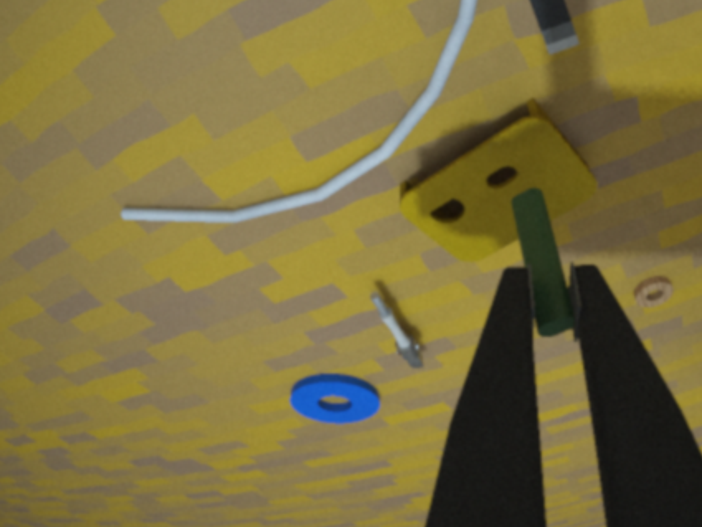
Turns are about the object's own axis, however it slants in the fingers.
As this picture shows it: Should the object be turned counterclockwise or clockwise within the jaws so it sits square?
clockwise
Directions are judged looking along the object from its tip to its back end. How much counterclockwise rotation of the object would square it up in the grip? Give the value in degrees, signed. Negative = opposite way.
+30
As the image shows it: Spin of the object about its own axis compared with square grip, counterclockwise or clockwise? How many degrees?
30° counterclockwise
